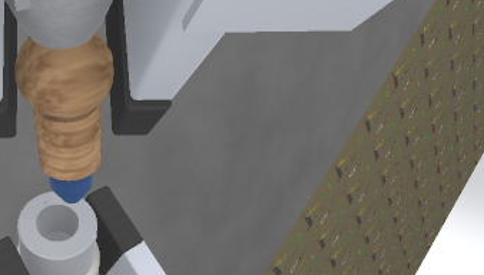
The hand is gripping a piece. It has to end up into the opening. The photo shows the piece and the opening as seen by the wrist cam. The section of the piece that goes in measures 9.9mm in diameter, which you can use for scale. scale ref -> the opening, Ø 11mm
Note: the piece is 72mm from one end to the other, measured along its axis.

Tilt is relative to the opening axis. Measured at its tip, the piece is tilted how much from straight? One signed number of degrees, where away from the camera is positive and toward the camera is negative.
-3°
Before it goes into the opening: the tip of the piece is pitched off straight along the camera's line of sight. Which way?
Toward the lens
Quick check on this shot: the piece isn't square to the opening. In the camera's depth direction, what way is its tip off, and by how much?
Toward the camera, 3°
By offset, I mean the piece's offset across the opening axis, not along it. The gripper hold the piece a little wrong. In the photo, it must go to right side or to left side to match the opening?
Left side
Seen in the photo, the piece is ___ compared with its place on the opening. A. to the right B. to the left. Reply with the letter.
A
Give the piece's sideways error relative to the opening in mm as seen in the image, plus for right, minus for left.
+3.5 mm
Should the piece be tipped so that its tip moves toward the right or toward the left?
Its tip should move toward the left.
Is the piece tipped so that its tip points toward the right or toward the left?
Its tip points toward the right.
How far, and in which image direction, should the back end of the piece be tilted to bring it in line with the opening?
3° to the right
